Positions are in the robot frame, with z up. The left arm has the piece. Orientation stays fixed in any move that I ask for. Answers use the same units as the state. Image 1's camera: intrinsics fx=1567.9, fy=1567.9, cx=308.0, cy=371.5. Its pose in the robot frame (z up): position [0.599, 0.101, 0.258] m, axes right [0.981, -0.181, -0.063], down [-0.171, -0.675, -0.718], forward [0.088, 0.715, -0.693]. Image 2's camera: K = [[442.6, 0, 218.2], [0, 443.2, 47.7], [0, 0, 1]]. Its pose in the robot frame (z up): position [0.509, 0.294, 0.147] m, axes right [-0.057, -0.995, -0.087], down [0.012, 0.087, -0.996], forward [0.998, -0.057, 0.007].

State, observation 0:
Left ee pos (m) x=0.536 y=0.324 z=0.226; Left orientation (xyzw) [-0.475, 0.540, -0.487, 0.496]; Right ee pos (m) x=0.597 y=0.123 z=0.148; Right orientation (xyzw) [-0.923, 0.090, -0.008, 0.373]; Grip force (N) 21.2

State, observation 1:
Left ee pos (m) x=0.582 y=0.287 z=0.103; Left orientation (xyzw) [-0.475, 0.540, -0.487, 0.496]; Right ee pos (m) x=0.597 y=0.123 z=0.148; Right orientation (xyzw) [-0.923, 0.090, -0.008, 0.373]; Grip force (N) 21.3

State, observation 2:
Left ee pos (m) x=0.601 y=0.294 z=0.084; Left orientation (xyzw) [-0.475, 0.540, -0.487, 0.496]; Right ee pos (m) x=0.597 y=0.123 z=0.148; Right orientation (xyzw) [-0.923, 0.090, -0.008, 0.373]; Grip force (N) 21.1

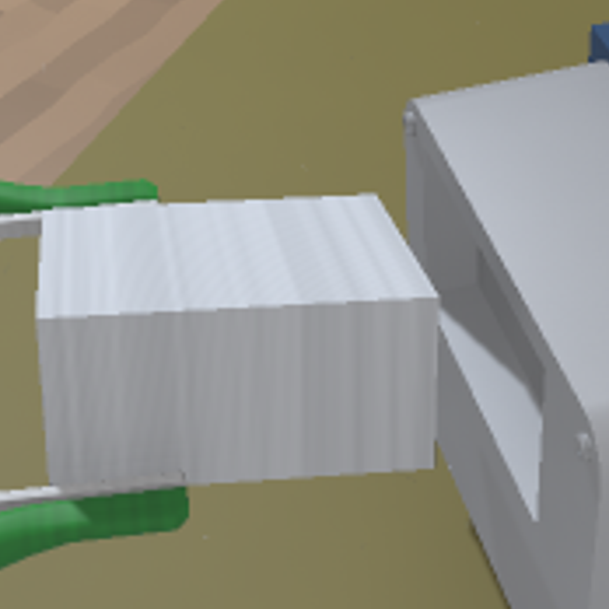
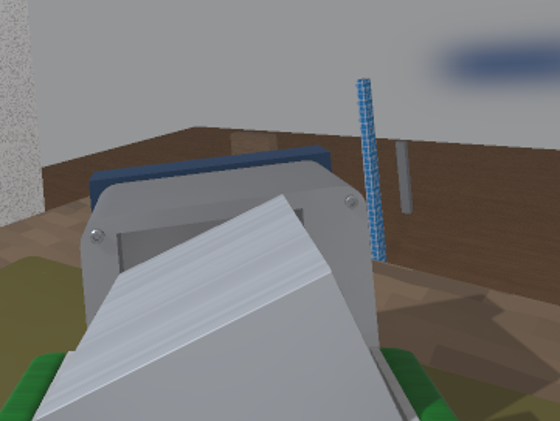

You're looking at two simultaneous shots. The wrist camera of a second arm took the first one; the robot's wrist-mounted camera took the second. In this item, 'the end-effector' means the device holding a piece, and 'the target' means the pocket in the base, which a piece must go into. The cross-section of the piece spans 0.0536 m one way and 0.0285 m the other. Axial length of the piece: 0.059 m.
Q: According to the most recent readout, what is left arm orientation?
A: [-0.475, 0.540, -0.487, 0.496]
